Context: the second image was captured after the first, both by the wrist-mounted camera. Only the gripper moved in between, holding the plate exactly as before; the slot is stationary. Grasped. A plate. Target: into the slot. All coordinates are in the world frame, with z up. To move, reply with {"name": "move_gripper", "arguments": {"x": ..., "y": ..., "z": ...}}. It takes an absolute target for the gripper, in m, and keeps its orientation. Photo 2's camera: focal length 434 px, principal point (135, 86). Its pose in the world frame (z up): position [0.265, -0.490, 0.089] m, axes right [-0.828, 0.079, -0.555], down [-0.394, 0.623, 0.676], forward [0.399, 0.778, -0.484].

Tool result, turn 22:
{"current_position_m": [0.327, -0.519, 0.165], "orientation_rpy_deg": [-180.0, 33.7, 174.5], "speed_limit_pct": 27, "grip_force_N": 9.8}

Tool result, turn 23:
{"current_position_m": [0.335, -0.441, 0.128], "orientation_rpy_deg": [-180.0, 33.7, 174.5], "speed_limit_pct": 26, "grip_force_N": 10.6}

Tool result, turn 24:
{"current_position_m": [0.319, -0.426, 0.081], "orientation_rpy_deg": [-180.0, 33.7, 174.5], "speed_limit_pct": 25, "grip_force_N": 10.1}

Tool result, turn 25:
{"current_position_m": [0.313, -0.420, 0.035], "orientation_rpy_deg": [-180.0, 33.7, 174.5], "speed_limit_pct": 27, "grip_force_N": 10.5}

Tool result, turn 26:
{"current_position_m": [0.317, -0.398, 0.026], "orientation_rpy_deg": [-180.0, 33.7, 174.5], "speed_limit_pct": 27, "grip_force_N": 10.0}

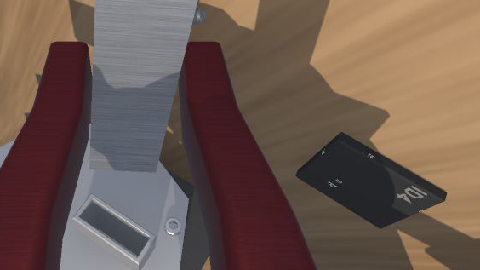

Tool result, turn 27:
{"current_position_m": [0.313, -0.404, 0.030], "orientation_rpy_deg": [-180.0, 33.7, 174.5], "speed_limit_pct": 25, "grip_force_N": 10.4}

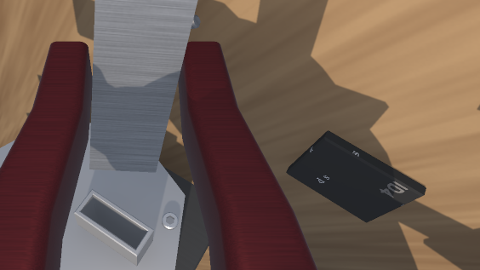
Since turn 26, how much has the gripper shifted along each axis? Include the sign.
[-0.004, -0.006, 0.004]
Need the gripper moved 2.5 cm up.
{"name": "move_gripper", "arguments": {"x": 0.313, "y": -0.404, "z": 0.055}}
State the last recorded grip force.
10.4 N
